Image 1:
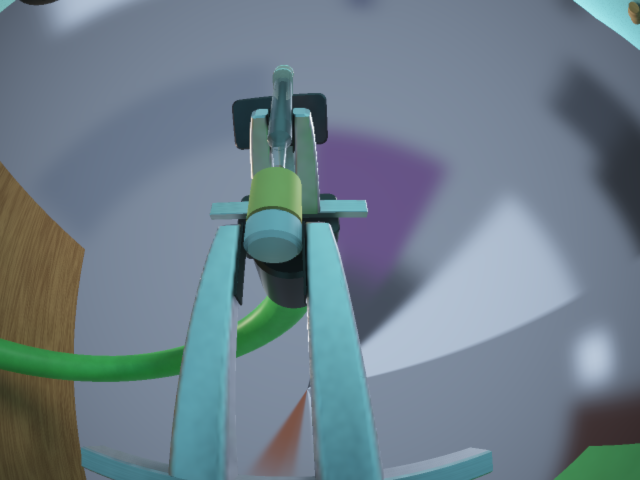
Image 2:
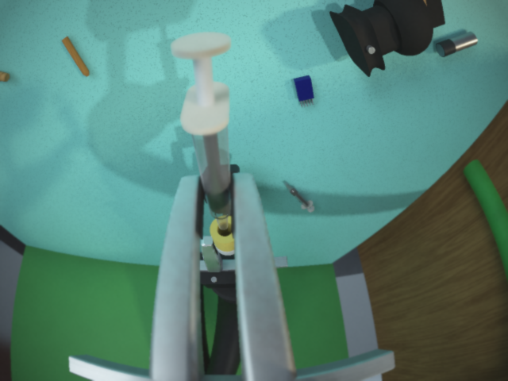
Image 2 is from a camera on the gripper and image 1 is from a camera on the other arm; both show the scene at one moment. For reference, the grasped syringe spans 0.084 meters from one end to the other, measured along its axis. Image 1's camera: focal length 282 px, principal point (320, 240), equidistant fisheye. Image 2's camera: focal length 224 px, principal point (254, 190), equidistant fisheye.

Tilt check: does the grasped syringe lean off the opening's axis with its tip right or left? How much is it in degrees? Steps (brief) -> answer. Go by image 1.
Tip at (278, 169)
50 mm back along its center line: (281, 100)
If it were straight, that would be at (283, 100)
The difference has a component of 2.0 px left
At about 2.1 px/mm, that's 2.0 / 2.1 = 1.0 mm
Its tail end leans asin(1.0 / 50) = 1° that way, so its tip points right
Answer: 1 degree right
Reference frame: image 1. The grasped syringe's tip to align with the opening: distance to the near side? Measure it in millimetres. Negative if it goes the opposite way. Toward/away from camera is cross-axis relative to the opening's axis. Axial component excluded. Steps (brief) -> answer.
Image 1: tip at (278, 169), opening at (276, 185)
Image 2: tip at (223, 225), opening at (224, 229)
Let g be the gap along the axis, d the offset away from image 1's camera, and s the offset to the right in image 1
s ≈ 0.3 mm
In image 1 it looks 5.5 mm out along the axis: 0.72 g - 0.7 d = 5.5
In image 2 it looks 1.8 mm out along the axis: 0.39 g - 0.92 d + 0.05 s = 1.8
Solving: g = 9.8 mm, d = 2.2 mm
Answer: 2.2
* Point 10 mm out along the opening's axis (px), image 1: (277, 164)
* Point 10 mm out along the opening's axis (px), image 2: (223, 221)
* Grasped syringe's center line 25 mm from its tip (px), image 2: (219, 199)
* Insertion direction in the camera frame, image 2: [-0.04, 0.53, 0.84]
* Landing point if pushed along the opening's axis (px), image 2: (224, 233)
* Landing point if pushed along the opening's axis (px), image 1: (276, 190)
